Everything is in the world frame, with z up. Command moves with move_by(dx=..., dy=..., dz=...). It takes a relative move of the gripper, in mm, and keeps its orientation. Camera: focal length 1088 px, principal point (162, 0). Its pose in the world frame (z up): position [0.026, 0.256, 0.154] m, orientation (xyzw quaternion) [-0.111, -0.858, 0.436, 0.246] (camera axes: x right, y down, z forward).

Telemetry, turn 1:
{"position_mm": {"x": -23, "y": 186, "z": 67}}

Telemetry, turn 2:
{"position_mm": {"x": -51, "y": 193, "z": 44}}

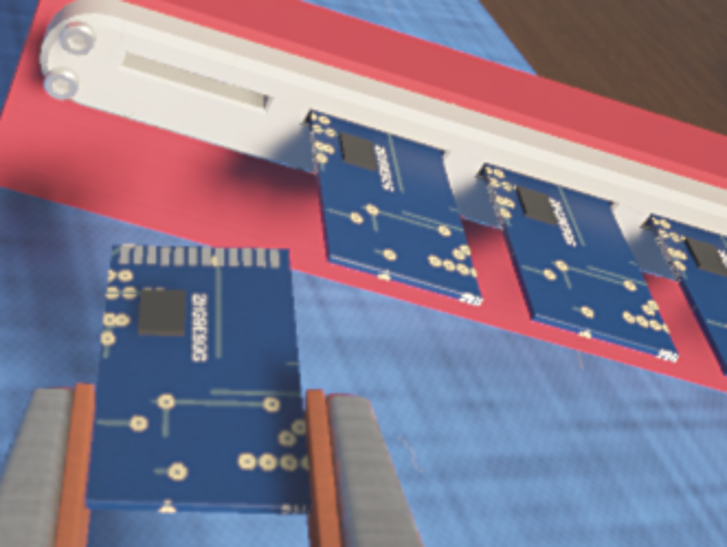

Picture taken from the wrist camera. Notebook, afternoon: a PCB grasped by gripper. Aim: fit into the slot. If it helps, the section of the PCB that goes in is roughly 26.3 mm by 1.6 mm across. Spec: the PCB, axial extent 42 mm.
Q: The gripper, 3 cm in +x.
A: move_by(dx=30, dy=0, dz=0)
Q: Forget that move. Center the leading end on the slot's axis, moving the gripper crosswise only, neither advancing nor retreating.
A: move_by(dx=1, dy=-1, dz=0)
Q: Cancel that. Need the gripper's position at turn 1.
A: {"x": -23, "y": 186, "z": 67}
